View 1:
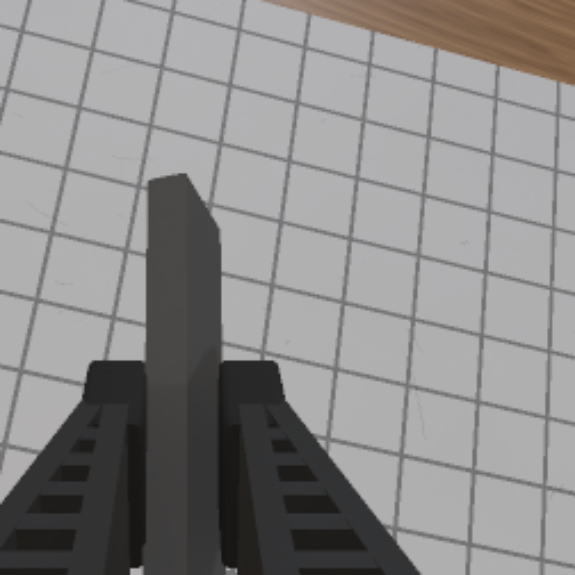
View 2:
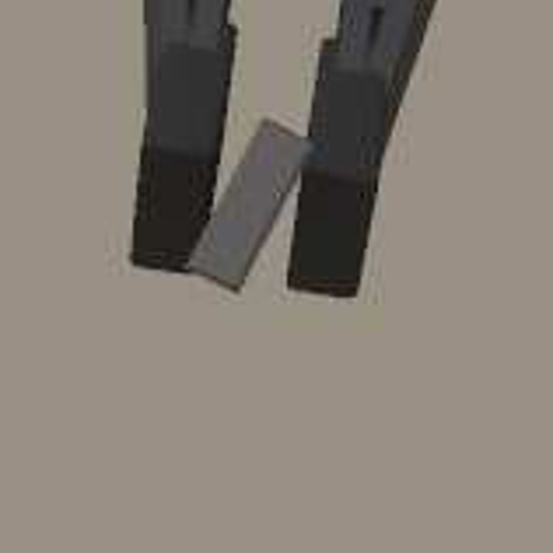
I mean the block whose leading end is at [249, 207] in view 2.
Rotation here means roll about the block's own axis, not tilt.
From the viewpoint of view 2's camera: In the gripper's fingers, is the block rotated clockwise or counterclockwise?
clockwise

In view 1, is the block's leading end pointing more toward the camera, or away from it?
away
